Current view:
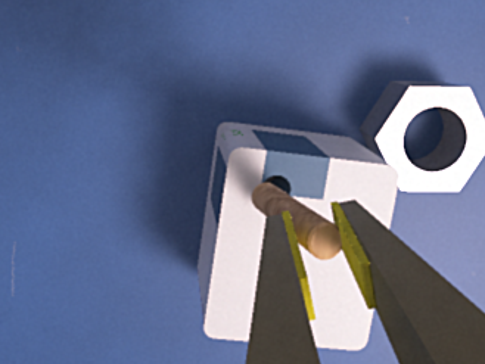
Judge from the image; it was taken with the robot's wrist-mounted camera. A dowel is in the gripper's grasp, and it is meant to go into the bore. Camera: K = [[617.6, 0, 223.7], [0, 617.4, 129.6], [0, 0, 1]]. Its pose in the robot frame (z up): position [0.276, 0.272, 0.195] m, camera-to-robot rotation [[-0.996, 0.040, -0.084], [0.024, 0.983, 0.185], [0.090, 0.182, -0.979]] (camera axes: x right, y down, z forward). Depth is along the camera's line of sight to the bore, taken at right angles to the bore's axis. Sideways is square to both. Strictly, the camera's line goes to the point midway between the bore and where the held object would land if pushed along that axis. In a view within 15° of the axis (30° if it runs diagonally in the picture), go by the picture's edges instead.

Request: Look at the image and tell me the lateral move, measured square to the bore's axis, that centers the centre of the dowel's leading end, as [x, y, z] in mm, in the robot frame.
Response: [-3.4, -1.1, 0.0]

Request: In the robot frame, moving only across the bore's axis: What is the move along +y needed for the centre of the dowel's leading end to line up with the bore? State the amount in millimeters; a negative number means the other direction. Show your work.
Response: Move right ≈ 3.5 mm, along [-0.88, -0.47, 0.00]
Move to the far side ≈ 0.7 mm, along [-0.47, 0.88, 0.00]
y: 3.5 × -0.47 + 0.7 × 0.88 = -1.0 mm
=> -1.0

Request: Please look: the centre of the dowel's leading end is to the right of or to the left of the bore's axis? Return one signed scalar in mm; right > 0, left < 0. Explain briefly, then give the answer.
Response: Leading end at (264,196), bore at (276,189)
Gap along the axis ≈ 2.3 mm
Pushed straight in, it lands at (263,194)
Its miss has a component of 13.3 px left
Scale that way ≈ 3.8 px/mm
Offset = 13.3 / 3.8 = 3.5 mm
=> -3.5

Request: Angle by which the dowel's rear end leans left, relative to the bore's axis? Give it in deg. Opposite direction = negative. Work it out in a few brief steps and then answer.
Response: Leading end at (264,196)
30 mm back along its center line: (305,226)
If it were straight, that would be at (286,237)
The difference has a component of 21.6 px right
At about 4.71 px/mm, that's 21.6 / 4.71 = 4.6 mm
Its rear end leans asin(4.6 / 30) = 9° that way, so its leading end points left
=> -9

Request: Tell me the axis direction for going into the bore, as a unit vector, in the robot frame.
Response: [0.00, 0.00, -1.00]

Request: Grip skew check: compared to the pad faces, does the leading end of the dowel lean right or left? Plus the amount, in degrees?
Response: 14° left

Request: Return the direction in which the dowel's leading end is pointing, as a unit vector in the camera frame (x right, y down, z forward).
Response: [-0.22, -0.10, 0.97]

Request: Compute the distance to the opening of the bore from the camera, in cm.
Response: 16.4 cm

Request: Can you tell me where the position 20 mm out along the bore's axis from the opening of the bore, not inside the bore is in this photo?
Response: (291,213)
